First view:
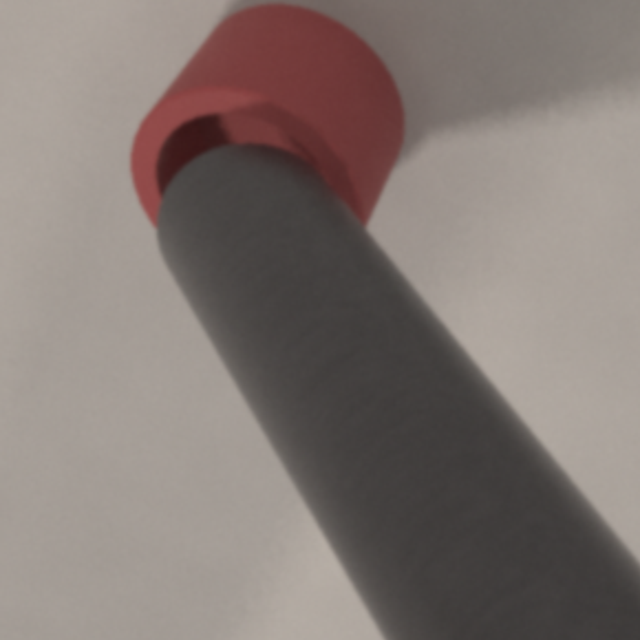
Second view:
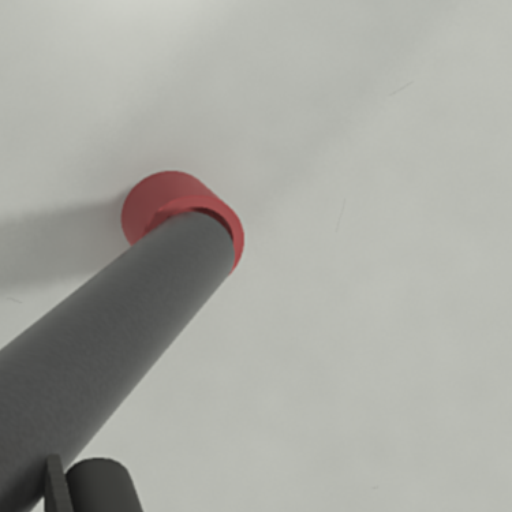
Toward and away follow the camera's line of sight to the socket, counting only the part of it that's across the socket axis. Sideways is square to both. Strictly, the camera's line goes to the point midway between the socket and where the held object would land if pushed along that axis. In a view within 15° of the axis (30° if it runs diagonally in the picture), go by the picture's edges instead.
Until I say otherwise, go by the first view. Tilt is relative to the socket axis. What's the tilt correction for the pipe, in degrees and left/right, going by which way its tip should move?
25° right
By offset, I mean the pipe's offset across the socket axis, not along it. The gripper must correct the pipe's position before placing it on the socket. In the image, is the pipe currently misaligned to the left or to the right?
To the right
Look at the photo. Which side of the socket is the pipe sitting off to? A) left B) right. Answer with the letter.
B
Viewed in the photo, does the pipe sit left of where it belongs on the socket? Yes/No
No
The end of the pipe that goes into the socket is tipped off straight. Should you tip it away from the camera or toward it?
toward
